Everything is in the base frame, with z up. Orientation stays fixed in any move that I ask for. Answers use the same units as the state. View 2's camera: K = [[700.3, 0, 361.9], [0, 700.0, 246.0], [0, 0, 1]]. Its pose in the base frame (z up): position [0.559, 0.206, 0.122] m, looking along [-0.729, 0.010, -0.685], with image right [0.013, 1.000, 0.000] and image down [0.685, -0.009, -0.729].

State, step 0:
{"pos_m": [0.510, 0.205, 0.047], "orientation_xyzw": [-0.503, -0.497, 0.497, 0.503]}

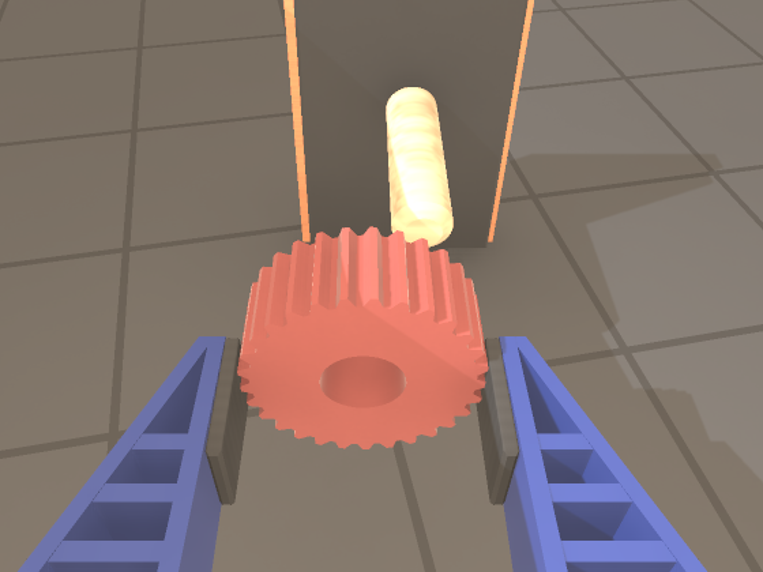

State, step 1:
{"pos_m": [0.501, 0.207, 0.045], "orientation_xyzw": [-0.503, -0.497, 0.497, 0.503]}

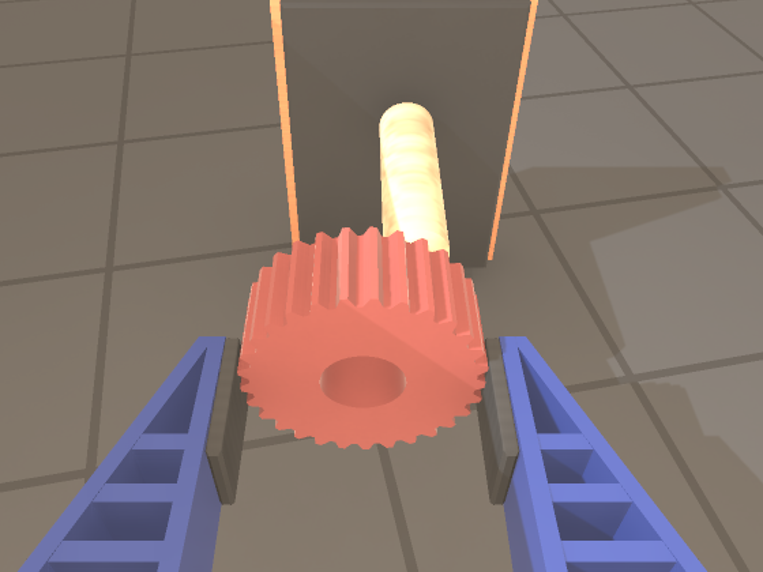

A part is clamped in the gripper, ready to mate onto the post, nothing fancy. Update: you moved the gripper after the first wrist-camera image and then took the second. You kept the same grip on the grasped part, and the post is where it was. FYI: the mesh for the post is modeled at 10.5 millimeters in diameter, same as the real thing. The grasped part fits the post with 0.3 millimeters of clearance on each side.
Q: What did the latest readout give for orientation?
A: [-0.503, -0.497, 0.497, 0.503]
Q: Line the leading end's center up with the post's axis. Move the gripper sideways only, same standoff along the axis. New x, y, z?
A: [0.501, 0.216, 0.043]
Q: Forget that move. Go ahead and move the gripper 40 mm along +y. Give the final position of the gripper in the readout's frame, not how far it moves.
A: [0.501, 0.247, 0.045]
